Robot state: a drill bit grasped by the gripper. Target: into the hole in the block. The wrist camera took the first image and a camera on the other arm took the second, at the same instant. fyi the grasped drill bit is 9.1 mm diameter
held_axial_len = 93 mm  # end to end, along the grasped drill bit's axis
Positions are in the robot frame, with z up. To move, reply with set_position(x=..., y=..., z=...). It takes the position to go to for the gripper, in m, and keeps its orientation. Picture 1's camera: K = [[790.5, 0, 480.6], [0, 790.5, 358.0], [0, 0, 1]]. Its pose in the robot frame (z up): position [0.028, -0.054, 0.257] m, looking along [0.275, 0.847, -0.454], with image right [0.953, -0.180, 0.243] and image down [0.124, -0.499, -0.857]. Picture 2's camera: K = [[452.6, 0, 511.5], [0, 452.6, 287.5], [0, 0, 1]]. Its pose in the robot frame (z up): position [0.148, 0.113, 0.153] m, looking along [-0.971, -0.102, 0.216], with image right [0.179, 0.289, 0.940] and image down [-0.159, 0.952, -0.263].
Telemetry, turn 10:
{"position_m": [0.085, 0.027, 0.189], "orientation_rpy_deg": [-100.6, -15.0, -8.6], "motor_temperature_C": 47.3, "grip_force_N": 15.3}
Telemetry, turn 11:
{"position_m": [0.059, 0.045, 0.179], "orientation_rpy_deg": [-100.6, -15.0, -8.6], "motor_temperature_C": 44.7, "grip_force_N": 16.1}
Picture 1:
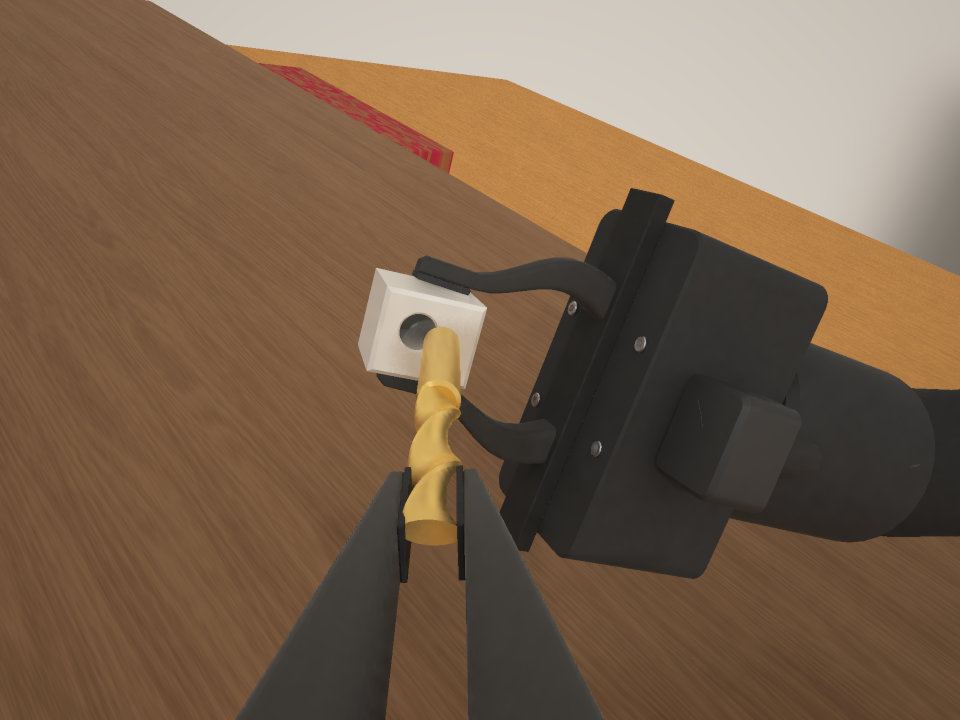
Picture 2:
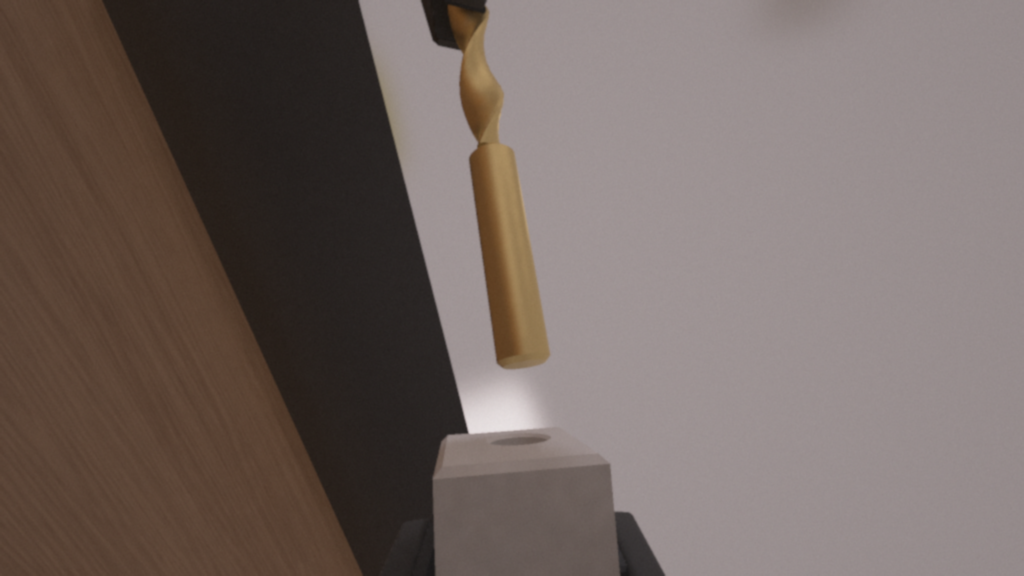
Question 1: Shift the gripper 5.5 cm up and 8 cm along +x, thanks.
set_position(x=0.139, y=0.045, z=0.234)
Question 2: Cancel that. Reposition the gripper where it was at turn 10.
set_position(x=0.085, y=0.027, z=0.189)
